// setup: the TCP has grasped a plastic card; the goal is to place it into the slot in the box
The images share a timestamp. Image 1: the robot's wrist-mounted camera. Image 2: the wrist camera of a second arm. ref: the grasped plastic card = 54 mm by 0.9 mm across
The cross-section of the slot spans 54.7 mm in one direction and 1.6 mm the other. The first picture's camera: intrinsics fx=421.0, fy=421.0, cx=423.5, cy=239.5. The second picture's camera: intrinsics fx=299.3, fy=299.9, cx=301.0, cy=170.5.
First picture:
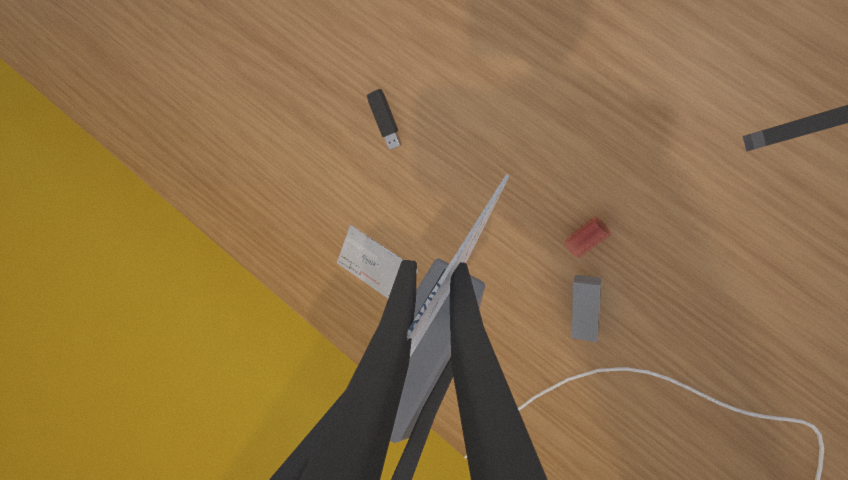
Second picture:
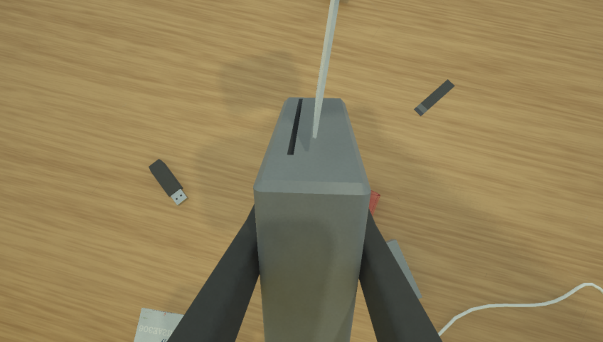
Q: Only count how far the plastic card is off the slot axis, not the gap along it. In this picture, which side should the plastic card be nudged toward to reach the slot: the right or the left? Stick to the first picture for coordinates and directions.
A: It should be nudged toward the left.
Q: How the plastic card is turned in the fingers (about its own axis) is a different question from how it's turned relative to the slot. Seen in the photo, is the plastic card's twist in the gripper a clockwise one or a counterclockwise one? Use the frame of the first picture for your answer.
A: It's a clockwise twist.
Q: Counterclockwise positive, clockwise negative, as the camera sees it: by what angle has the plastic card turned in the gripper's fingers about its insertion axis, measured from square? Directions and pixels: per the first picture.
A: -29°
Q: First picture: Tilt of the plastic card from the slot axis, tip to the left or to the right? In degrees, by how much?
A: 8° left
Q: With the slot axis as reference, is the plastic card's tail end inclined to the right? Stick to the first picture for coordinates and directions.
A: yes
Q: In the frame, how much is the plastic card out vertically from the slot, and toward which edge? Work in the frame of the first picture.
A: 5.1 mm, toward the bottom edge
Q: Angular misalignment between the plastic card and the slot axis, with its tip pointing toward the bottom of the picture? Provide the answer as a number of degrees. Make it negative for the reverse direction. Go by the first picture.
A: -1
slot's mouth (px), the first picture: (413, 324)
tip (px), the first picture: (422, 334)
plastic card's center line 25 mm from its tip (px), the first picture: (427, 322)
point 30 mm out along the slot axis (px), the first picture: (406, 305)
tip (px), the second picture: (315, 110)
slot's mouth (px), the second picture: (296, 119)
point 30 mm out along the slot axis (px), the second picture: (297, 17)
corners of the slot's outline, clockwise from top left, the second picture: (298, 98), (302, 99), (293, 153), (287, 153)
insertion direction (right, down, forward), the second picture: [-0.01, 0.88, 0.47]
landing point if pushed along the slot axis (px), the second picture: (315, 122)
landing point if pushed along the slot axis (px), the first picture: (423, 336)
